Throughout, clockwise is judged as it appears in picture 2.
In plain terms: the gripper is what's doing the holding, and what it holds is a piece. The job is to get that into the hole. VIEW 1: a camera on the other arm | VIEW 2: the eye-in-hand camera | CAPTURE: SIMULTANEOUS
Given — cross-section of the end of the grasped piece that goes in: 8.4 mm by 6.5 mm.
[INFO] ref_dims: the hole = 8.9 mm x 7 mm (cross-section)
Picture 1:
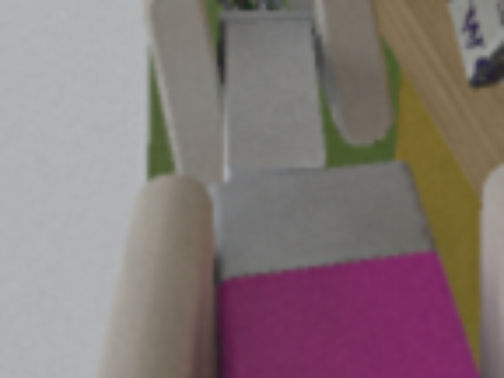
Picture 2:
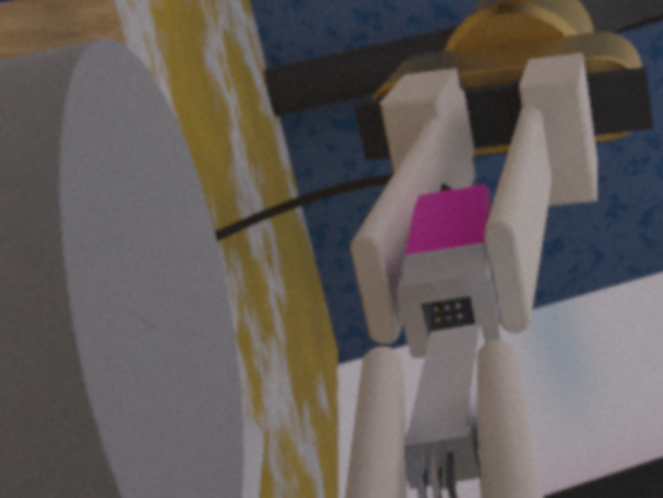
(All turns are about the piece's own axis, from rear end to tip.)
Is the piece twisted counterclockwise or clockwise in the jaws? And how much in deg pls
11.8 degrees counterclockwise

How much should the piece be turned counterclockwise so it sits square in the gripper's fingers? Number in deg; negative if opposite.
-11.8
